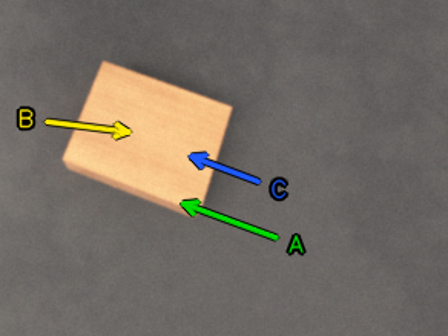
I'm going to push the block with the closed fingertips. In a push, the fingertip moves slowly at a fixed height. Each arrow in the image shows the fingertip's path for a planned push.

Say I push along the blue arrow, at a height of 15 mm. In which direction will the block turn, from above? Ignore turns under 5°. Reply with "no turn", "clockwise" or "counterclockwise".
no turn
